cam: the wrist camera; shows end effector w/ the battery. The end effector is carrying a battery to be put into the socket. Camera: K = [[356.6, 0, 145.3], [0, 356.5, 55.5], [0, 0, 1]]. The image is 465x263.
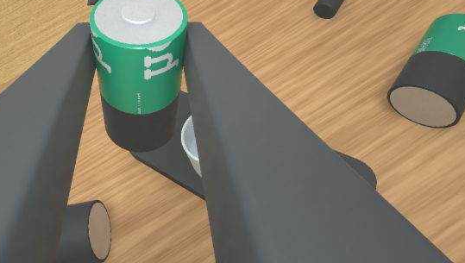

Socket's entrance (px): (213, 132)
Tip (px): (140, 120)
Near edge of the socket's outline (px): (227, 157)
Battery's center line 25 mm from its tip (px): (140, 84)
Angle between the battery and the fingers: 74 deg
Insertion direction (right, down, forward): [0.33, 0.68, 0.65]
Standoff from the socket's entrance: 51.7 mm
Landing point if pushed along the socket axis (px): (172, 173)
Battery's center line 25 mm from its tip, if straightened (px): (120, 86)
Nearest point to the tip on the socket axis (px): (190, 74)
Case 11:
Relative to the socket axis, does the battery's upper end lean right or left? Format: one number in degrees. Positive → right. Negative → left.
18
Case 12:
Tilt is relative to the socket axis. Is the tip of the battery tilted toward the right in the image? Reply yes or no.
no
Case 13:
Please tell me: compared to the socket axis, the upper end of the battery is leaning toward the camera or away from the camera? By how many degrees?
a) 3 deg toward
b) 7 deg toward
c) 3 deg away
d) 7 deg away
b
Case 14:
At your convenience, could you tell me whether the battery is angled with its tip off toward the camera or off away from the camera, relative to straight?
Away
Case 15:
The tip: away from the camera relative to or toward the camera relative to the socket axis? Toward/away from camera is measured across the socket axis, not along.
Toward
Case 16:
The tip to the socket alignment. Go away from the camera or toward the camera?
Away
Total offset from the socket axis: 32.6 mm
